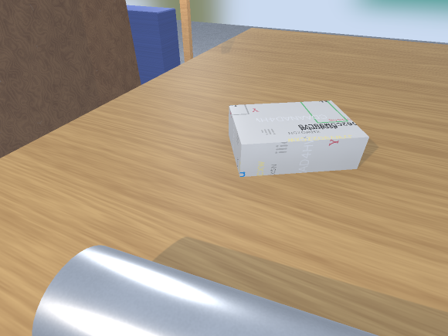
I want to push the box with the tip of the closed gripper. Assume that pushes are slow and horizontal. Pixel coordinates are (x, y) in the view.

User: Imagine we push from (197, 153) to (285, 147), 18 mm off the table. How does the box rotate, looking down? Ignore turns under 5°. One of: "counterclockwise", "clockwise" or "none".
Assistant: counterclockwise
